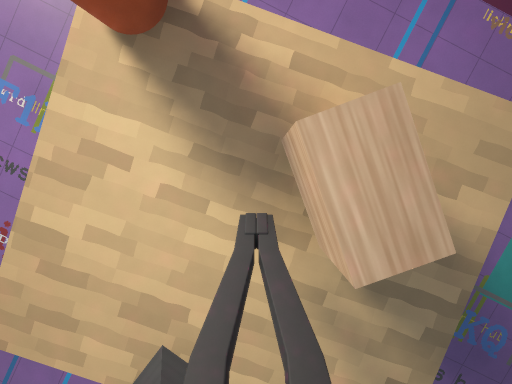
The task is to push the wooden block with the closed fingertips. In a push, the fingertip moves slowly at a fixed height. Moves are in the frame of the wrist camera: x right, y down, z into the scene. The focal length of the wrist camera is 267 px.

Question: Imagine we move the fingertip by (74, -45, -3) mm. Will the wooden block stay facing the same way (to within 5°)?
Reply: No.

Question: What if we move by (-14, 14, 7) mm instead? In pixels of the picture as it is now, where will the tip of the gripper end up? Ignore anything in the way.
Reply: (236, 240)

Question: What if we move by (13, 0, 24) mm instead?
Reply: (273, 217)

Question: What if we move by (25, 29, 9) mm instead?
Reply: (292, 261)

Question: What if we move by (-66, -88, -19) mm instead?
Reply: (144, 75)
